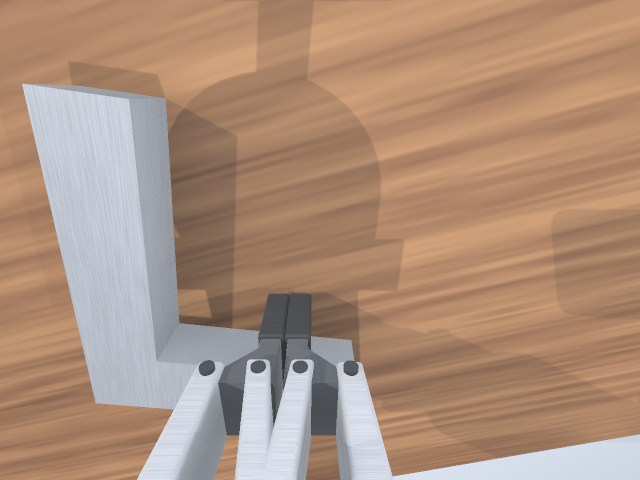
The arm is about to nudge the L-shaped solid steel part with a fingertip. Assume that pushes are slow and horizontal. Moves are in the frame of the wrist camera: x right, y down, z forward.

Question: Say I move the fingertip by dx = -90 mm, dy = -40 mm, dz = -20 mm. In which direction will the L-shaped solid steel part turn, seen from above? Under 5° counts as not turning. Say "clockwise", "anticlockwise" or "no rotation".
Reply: anticlockwise

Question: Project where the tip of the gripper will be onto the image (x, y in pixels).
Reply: [40, 223]

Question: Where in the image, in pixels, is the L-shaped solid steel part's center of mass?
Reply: [185, 314]

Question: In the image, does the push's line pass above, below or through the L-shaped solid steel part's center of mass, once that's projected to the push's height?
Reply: Above it

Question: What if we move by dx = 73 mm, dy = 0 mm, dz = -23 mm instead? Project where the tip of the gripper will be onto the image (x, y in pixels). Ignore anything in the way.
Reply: [487, 334]

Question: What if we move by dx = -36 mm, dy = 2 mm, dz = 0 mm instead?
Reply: [206, 323]

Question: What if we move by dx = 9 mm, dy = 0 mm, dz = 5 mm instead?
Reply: [310, 315]

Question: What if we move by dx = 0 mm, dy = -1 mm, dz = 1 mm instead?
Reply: [290, 315]

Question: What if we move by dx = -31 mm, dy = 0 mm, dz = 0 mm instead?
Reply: [218, 318]
